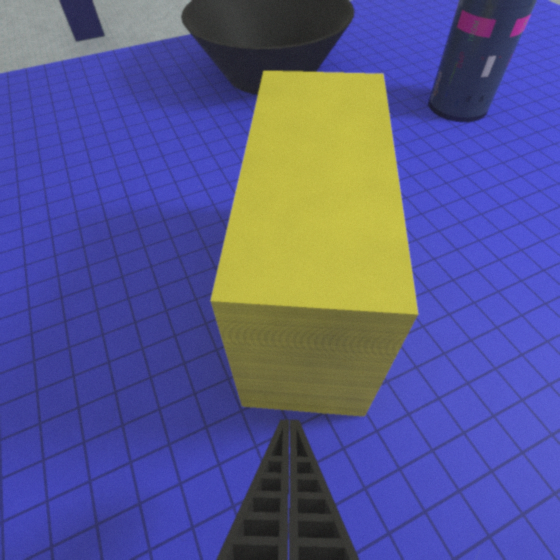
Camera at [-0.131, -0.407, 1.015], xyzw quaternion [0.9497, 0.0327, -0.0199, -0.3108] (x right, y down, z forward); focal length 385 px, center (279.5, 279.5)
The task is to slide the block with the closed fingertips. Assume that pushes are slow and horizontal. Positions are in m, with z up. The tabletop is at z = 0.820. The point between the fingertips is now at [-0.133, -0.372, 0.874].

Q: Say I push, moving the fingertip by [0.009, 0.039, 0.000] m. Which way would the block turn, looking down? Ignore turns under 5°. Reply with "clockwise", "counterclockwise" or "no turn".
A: no turn
